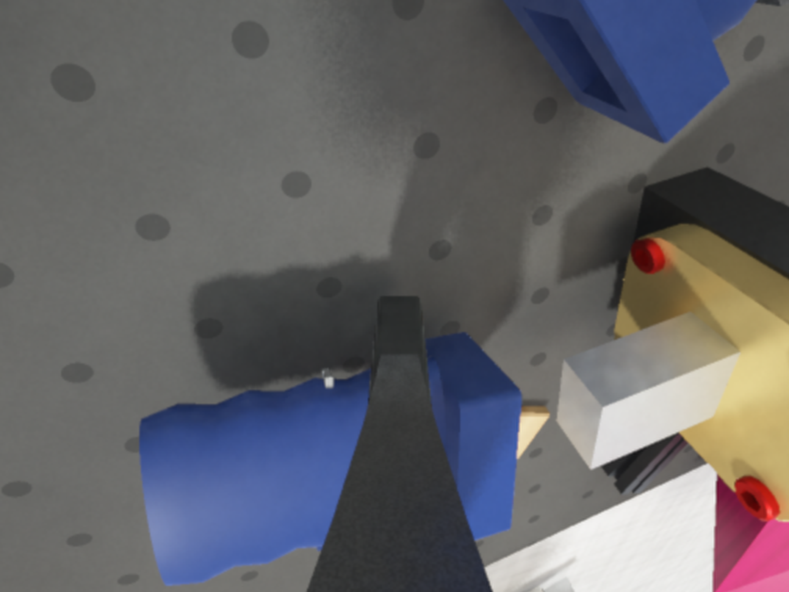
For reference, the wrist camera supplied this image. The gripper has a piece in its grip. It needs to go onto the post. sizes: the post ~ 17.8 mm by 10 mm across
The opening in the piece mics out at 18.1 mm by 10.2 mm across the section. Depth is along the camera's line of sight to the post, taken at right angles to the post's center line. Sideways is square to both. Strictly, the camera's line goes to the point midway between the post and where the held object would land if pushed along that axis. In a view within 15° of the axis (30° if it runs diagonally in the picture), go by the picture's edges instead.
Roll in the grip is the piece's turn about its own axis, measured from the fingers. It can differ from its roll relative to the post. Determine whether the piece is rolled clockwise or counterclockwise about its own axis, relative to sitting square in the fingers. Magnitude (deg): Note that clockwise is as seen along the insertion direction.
0°
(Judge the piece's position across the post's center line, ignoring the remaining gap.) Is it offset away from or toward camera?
Away
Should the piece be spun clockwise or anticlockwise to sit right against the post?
clockwise
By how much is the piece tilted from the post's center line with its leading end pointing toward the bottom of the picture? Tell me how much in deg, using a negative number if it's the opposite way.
6
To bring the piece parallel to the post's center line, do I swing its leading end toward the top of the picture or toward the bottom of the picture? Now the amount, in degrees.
6° up
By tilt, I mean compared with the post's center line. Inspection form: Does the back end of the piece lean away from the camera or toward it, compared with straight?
The back end leans 11° toward the camera.
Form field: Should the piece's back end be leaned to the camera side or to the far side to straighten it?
The back end should be leaned 11° to the far side.
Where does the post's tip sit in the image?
(577, 415)
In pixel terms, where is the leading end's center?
(486, 424)
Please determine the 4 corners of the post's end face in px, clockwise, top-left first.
(563, 359), (603, 407), (590, 469), (556, 421)
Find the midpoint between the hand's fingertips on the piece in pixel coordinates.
(399, 426)
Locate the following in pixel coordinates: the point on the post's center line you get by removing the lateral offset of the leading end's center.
(505, 443)
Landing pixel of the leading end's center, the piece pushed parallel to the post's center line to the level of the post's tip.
(551, 399)
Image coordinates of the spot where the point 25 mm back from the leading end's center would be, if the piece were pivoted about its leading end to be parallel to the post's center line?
(356, 475)
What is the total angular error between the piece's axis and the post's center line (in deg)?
12
